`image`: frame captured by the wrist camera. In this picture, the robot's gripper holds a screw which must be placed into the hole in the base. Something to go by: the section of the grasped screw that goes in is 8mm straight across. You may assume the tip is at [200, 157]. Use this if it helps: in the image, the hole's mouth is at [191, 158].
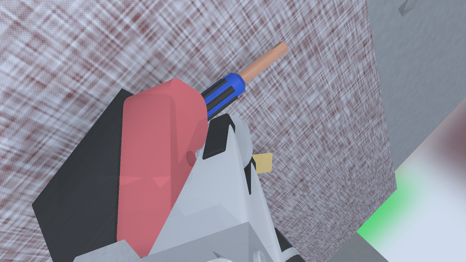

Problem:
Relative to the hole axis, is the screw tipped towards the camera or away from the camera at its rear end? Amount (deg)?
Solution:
2° towards
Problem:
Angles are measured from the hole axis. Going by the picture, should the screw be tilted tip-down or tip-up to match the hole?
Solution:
tip-up
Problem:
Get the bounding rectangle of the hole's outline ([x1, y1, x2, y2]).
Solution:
[186, 150, 196, 166]
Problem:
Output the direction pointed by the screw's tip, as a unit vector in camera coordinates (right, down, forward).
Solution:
[-0.81, 0.37, 0.46]
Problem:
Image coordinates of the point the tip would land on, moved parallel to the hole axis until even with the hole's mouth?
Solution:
[188, 160]
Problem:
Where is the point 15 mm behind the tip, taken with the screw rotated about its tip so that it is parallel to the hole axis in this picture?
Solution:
[226, 150]
